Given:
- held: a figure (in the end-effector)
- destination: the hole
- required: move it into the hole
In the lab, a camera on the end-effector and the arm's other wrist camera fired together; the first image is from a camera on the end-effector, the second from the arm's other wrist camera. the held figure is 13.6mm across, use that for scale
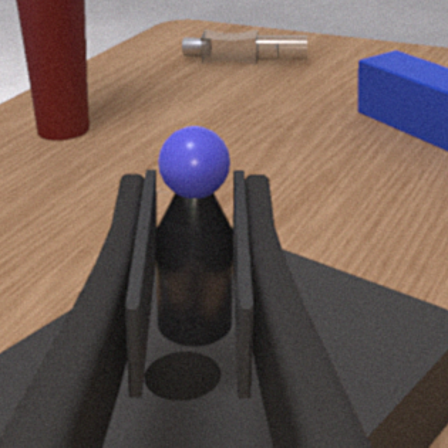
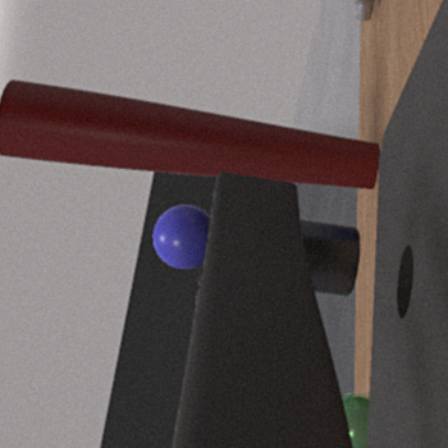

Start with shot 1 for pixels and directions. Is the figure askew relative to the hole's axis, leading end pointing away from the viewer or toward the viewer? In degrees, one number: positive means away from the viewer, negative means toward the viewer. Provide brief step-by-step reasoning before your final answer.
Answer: If it were straight, the figure would be seen about 56° from end-on
It's seen about 54° from end-on
Its rear end leans 56 - 54 = 2° toward the viewer, so its leading end points away from the viewer
Answer: +2
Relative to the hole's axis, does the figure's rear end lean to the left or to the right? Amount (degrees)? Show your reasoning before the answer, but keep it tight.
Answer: Leading end at (194, 324)
30 mm back along its center line: (194, 177)
If it were straight, that would be at (186, 175)
The difference has a component of 7.2 px to the right
At about 5.87 px/mm, that's 7.2 / 5.87 = 1.2 mm
Its rear end leans asin(1.2 / 30) = 2° that way, so its leading end points to the left
Answer: 2° right
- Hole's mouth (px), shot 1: (182, 375)
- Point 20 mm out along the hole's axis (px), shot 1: (177, 281)
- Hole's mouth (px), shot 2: (404, 281)
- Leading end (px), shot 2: (352, 262)
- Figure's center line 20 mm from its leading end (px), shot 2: (251, 246)
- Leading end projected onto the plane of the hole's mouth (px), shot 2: (407, 269)
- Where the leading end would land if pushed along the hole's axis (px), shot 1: (197, 374)
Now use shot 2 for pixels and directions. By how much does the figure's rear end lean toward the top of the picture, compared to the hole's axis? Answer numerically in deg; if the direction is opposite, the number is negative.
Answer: +1
